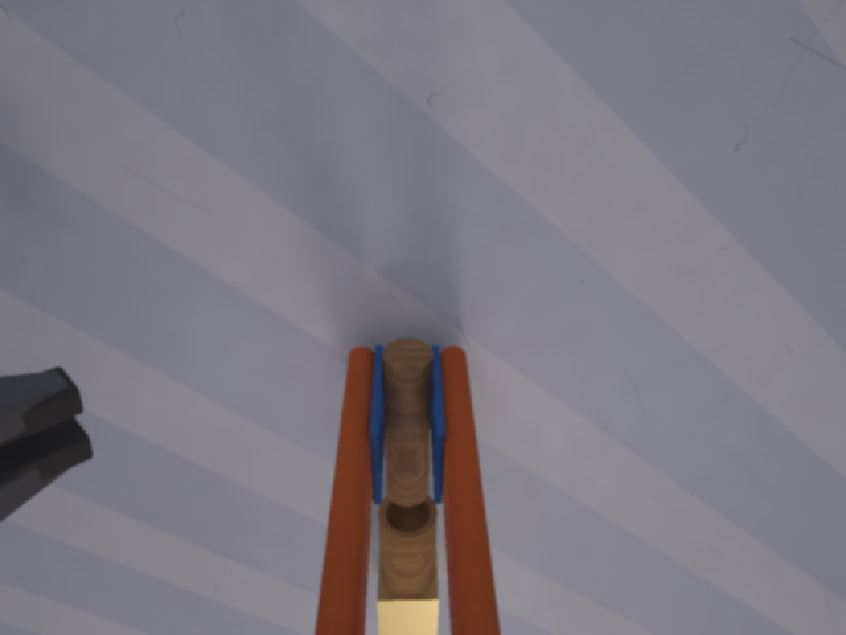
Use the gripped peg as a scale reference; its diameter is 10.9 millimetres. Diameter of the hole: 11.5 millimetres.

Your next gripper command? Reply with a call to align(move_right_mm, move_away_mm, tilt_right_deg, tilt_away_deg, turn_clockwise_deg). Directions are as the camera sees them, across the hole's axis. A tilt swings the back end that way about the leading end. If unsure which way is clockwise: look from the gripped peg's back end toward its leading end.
align(0.0, 0.0, 0, 0, 0)

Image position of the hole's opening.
(407, 512)

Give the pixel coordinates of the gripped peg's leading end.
(407, 491)

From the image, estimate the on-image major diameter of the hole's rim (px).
43

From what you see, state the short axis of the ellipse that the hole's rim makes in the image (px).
36

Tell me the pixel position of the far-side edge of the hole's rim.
(407, 494)

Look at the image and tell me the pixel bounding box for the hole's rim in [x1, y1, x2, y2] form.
[386, 494, 429, 530]

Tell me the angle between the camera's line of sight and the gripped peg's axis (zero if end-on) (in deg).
39

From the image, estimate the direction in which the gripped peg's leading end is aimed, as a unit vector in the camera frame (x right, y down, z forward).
[-0.02, 0.82, 0.57]

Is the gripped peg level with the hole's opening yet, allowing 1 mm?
No

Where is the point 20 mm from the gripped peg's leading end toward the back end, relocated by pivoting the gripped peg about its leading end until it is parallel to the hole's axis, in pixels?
(407, 436)

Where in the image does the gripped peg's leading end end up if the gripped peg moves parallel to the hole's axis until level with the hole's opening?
(407, 512)
